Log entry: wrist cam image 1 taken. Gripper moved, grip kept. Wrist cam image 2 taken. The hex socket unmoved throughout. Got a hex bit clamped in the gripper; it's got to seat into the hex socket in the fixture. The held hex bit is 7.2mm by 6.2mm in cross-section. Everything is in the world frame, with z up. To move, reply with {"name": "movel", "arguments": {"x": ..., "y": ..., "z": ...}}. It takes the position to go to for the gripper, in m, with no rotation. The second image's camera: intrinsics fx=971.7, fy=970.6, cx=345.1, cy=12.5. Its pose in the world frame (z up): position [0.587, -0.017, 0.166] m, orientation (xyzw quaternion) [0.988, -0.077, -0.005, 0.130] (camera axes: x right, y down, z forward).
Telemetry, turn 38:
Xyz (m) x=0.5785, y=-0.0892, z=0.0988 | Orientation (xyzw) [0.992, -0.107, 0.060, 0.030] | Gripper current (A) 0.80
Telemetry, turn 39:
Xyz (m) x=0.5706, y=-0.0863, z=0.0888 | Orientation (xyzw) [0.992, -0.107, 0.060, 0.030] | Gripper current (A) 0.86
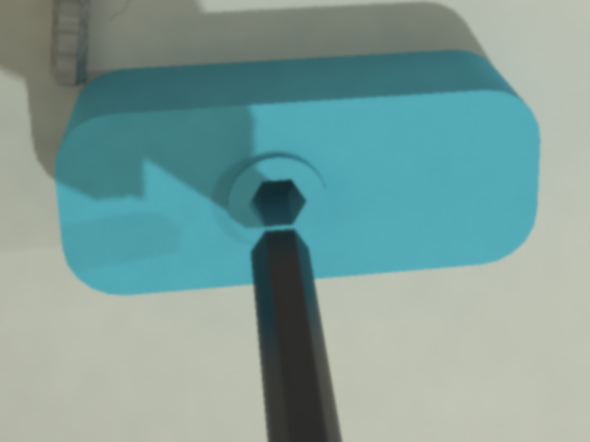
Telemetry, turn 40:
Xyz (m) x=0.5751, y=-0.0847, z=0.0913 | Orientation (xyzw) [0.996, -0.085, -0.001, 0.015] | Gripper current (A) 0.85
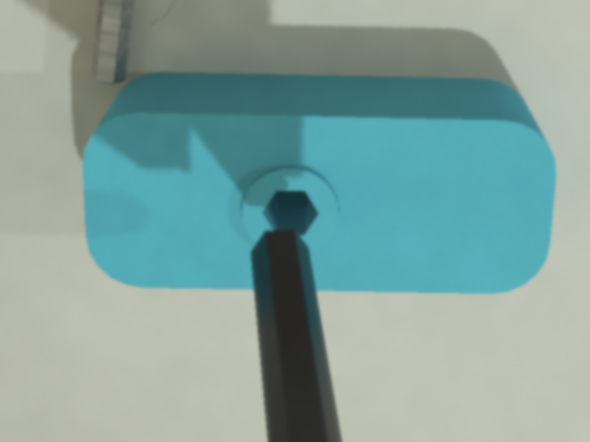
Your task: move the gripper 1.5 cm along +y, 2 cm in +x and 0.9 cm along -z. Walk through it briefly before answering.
Now at x=0.5751, y=-0.0847, z=0.0913
Move by x=0.0200, y=0.0150, z=-0.0090
x: 0.5751 + 0.0200 = 0.5951
y: -0.0847 + 0.0150 = -0.0697
z: 0.0913 - 0.0090 = 0.0823
=> {"name": "movel", "arguments": {"x": 0.5951, "y": -0.0697, "z": 0.0823}}
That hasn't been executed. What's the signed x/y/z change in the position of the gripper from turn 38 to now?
x=-0.0034, y=0.0045, z=-0.0075
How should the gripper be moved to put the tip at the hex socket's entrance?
{"name": "movel", "arguments": {"x": 0.5761, "y": -0.0849, "z": 0.0819}}
